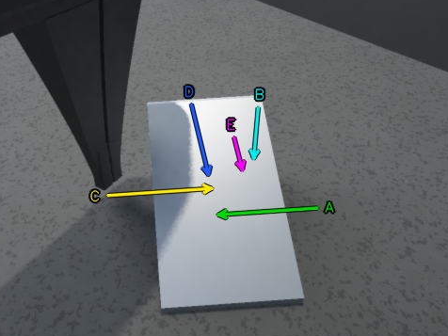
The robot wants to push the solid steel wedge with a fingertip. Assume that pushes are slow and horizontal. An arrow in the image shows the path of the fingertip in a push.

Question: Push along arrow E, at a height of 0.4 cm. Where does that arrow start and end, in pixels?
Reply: From [234, 137] to [242, 169]

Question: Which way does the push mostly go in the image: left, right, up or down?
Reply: down

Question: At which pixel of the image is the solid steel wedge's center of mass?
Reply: [210, 183]

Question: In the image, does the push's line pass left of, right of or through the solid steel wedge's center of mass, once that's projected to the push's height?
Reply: Right of it

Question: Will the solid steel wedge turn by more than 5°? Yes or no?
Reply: Yes
